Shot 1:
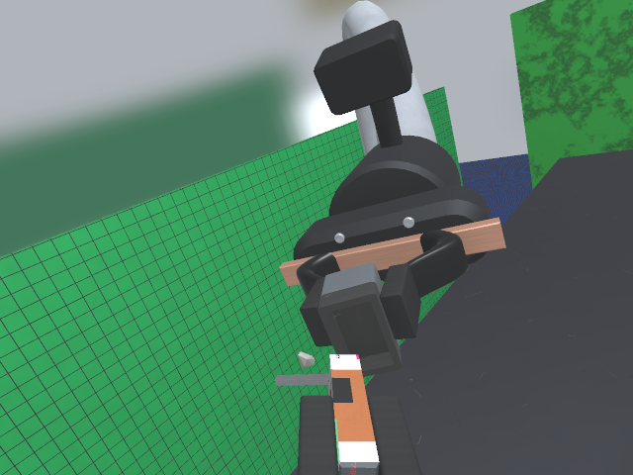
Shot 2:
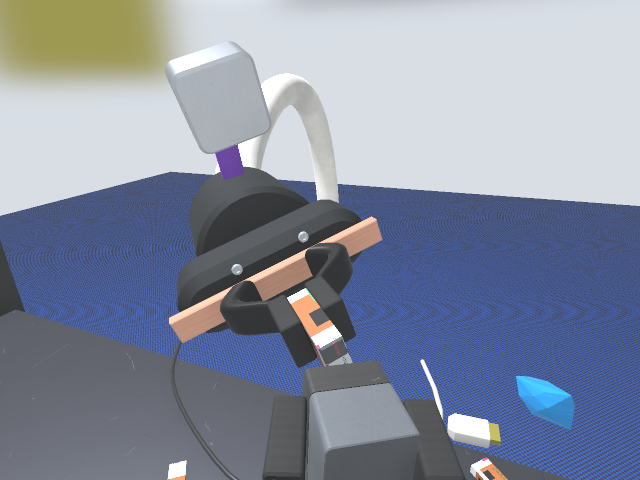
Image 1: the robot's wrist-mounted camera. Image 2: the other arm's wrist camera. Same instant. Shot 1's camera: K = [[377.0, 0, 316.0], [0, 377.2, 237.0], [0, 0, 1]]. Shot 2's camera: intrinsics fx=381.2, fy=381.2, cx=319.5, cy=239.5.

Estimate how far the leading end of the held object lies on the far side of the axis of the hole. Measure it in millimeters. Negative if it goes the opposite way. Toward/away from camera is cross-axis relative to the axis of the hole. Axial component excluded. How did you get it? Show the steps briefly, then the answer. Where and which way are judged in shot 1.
Shot 1: tip at (342, 380), hole at (360, 339)
Shot 2: tip at (340, 365), hole at (339, 412)
Let g be the gap along the axis, d the offset away from shot 1's camera, and s the offset to the right in shot 1
s ≈ -5.1 mm
In shot 1 it looks 12.0 mm out along the axis: 0.59 g + 0.8 d + 0.03 s = 12.0
In shot 2 it looks 12.5 mm out along the axis: 0.73 g - 0.69 d - 0.04 s = 12.5
Solving: g = 18.4 mm, d = 1.6 mm
So: 1.6
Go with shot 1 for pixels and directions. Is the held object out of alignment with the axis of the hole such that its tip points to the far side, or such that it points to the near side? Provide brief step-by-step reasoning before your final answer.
If it were straight, the held object would be seen about 42° from end-on
It's seen about 40° from end-on
Its back end leans 42 - 40 = 2° to the near side, so its tip points to the far side
So: far side
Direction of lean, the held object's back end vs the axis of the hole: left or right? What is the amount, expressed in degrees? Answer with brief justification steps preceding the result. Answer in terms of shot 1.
Tip at (342, 380)
20 mm back along its center line: (348, 436)
If it were straight, that would be at (337, 438)
The difference has a component of 11.0 px right
At about 4.09 px/mm, that's 11.0 / 4.09 = 2.7 mm
Its back end leans asin(2.7 / 20) = 8° that way, so its tip points left
So: right, 8°
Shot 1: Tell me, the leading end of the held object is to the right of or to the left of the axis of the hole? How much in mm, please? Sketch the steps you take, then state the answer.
Tip at (342, 380), hole at (360, 339)
Gap along the axis ≈ 18.4 mm
Pushed straight in, it lands at (345, 341)
Its miss has a component of 15.1 px left
Scale that way ≈ 2.97 px/mm
Offset = 15.1 / 2.97 = 5.1 mm
So: left, 5.1 mm
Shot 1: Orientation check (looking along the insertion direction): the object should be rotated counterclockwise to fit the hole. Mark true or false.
True
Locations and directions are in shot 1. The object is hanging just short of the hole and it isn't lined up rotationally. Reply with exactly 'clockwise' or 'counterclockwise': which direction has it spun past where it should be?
clockwise
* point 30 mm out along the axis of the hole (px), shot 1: (359, 408)
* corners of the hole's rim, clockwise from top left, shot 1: (326, 312), (370, 301), (394, 364), (351, 373)
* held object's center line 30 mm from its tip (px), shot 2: (309, 318)
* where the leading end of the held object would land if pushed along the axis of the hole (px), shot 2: (358, 408)
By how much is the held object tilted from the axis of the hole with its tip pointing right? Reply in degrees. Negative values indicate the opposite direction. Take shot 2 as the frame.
8
